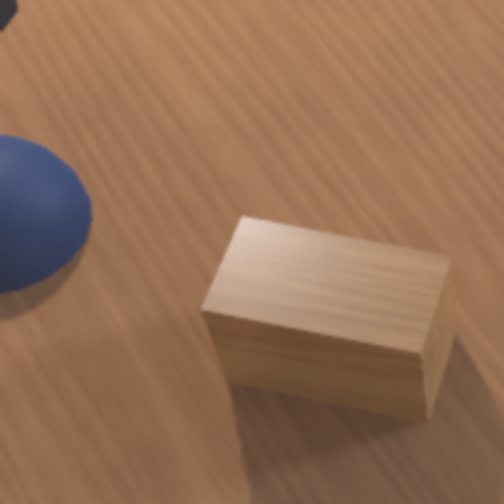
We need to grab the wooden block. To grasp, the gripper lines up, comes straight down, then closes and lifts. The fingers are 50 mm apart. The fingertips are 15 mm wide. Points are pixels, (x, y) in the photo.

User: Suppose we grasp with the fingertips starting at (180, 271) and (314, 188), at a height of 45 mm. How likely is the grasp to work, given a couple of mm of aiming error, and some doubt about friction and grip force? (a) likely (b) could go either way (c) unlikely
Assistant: c
